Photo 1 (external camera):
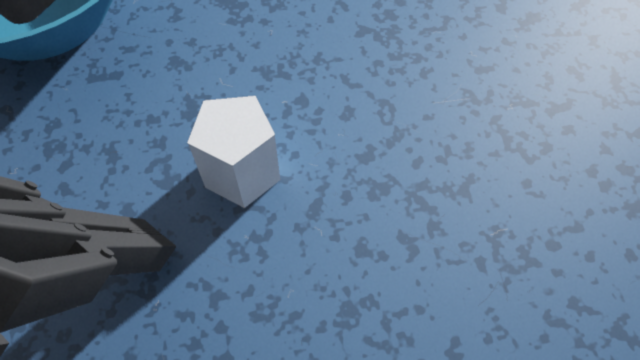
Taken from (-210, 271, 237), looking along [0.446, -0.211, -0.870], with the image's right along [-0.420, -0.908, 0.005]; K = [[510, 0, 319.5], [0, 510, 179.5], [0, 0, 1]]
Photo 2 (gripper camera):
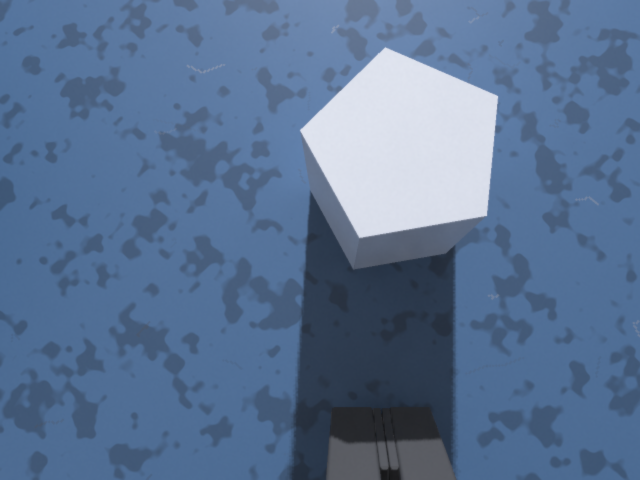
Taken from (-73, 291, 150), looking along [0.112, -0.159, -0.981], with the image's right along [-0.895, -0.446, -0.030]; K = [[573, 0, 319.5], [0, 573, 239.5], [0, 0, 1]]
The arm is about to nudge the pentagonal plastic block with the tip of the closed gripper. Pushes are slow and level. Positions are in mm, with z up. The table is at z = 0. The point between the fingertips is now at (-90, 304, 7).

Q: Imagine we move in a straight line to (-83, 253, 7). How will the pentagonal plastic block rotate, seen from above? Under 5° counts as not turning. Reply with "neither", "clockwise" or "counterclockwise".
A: counterclockwise

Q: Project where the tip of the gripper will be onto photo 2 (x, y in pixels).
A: (441, 233)

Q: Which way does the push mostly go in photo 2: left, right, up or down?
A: up
